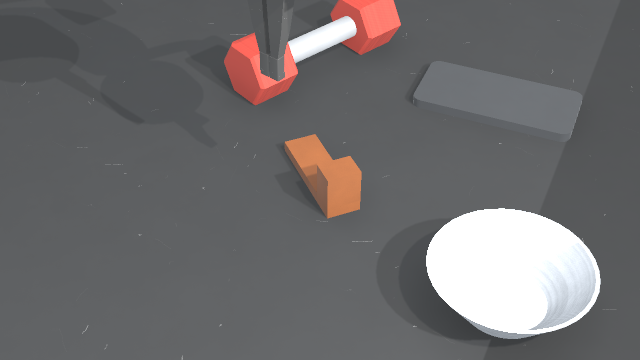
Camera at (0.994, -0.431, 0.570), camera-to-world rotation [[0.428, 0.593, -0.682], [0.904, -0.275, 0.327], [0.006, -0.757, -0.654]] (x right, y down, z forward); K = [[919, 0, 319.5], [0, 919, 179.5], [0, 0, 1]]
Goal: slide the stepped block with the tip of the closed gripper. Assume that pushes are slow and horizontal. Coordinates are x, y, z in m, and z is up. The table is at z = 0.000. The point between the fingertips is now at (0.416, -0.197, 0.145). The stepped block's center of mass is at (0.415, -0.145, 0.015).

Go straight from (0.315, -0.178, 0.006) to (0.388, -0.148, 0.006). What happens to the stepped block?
It slides, and turns clockwise by about 25° (seen from above).
